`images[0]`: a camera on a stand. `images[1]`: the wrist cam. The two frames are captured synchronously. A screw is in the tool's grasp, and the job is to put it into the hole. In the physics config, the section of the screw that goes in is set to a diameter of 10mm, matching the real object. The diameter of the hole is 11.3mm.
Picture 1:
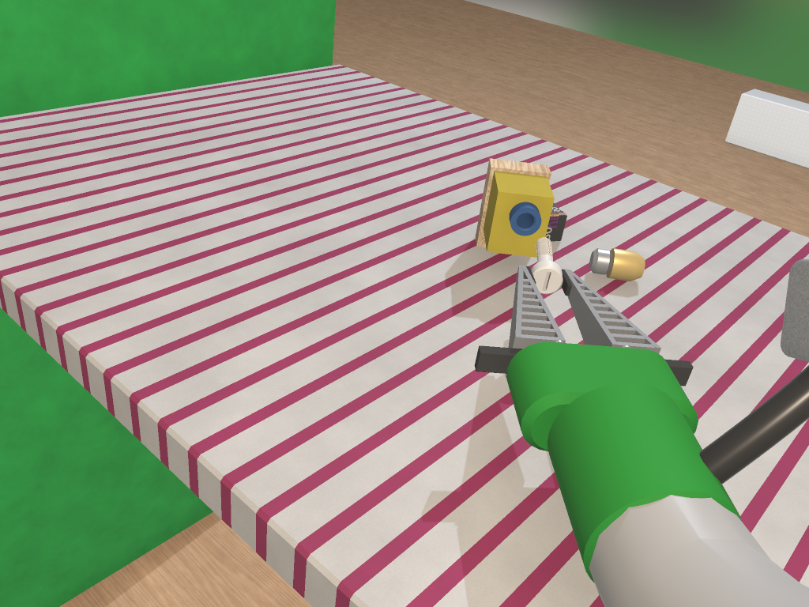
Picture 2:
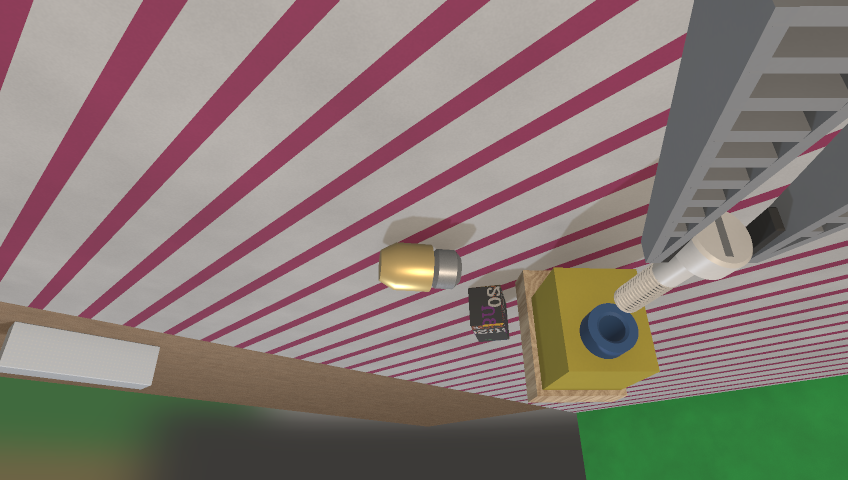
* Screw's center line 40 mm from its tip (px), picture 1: (546, 273)
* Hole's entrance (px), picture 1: (525, 222)
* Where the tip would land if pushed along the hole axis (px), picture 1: (537, 223)
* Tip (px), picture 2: (625, 300)
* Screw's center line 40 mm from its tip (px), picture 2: (699, 250)
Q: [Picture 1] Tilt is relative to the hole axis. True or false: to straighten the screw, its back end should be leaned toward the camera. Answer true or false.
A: false
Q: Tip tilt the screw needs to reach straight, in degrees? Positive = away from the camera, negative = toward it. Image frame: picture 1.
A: -2.3°
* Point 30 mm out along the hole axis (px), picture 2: (647, 301)
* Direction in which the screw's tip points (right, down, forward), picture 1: [0.13, -0.51, 0.85]
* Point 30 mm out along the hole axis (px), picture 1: (531, 242)
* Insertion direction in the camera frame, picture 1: [0.03, -0.53, 0.85]
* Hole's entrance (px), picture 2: (613, 327)
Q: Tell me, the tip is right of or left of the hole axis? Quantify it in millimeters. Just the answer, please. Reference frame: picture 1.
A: Right, 7.5 mm
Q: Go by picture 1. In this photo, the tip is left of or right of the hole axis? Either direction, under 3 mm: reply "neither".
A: Right
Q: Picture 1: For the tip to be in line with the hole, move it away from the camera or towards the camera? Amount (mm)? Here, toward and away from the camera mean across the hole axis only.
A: Towards, 3.6 mm
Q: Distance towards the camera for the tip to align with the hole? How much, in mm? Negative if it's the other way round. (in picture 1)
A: 3.6
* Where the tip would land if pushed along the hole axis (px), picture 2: (593, 327)
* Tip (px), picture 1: (543, 243)
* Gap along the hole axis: 30.5 mm
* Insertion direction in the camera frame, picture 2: [-0.09, 0.46, 0.88]
